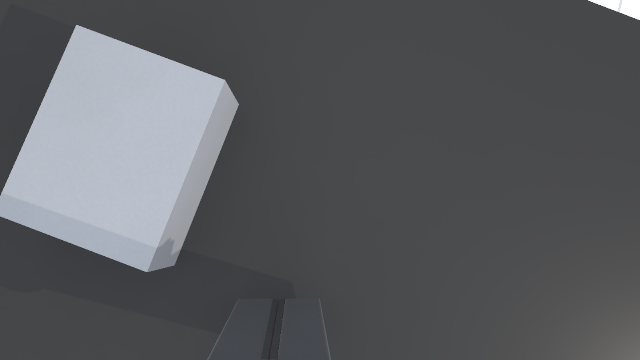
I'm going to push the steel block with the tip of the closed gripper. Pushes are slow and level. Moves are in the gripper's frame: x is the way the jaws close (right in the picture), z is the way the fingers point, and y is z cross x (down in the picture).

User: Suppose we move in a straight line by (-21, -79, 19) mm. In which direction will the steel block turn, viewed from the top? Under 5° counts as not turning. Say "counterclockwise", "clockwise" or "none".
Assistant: counterclockwise
